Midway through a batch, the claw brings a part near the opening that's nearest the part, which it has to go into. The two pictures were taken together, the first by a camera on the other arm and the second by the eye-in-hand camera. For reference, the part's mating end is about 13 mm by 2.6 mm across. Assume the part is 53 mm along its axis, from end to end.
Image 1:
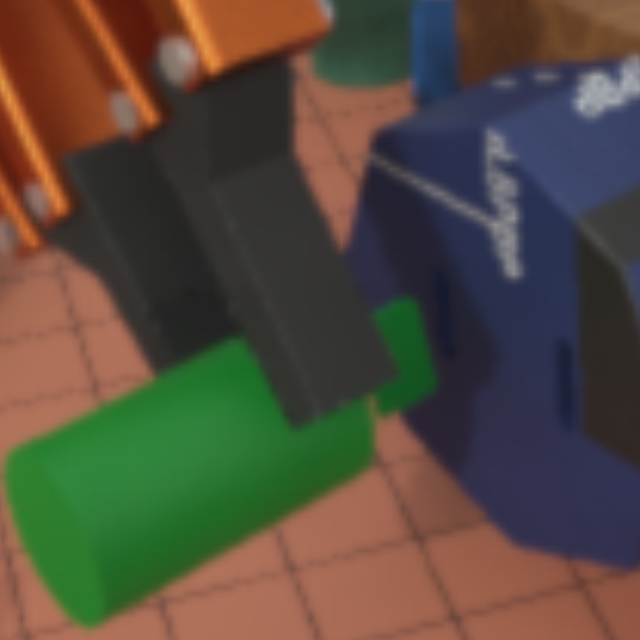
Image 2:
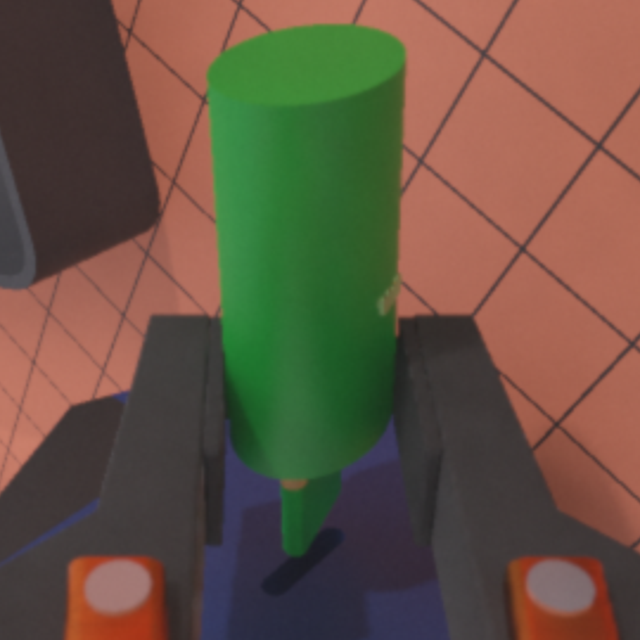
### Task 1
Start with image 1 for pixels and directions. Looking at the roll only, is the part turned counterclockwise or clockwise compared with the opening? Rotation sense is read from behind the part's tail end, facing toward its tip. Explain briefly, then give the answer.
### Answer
Across its tip, its midline runs from [409, 299] to [432, 388]
Matched to the opening, that would run from [418, 302] to [423, 384]
So it's rolled about 16° counterclockwise
Answer: Counterclockwise
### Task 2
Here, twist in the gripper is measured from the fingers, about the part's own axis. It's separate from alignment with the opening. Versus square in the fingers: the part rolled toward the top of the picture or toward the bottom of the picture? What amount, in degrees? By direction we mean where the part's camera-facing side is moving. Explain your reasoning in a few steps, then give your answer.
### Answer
Across its tip, its midline runs from [409, 299] to [432, 388]
Square in the fingers, that would run from [397, 301] to [444, 387]
So it's rolled about 25° toward the bottom of the picture
Answer: 25 deg down
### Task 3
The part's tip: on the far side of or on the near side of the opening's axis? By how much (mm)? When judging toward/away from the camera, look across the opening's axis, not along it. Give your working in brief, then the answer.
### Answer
Image 1: tip at [420, 344], opening at [443, 313]
Image 2: tip at [313, 518], opening at [304, 560]
Let g be the gap along the axis, d the offset away from image 1's camera, and s the offset downward in image 1
s ≈ 2.1 mm
In image 1 it looks 4.2 mm out along the axis: 0.86 g + 0.51 d = 4.2
In image 2 it looks 0.7 mm across the axis (right is positive): 1.0 d - 0.07 s = 0.7
Solving: g = 4.4 mm, d = 0.8 mm
Answer: 0.8 mm to the far side
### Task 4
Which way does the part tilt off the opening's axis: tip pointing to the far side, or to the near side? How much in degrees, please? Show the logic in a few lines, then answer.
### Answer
If it were straight, the part would be seen about 60° from end-on
It's seen about 57° from end-on
Its tail end leans 60 - 57 = 3° to the near side, so its tip points to the far side
Answer: 3 deg to the far side
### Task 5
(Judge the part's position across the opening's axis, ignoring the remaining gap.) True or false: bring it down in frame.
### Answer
False
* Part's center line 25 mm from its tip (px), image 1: [260, 429]
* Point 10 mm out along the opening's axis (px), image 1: [380, 346]
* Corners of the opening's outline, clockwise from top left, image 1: [432, 264], [447, 273], [454, 361], [439, 351]
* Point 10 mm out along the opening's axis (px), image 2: [308, 493]
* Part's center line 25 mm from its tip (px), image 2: [311, 333]
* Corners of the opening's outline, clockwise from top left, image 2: [256, 586], [329, 523], [349, 536], [276, 600]
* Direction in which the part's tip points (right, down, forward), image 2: [0.04, 0.86, 0.51]
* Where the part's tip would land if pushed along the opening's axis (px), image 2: [311, 547]
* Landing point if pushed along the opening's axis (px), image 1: [448, 329]
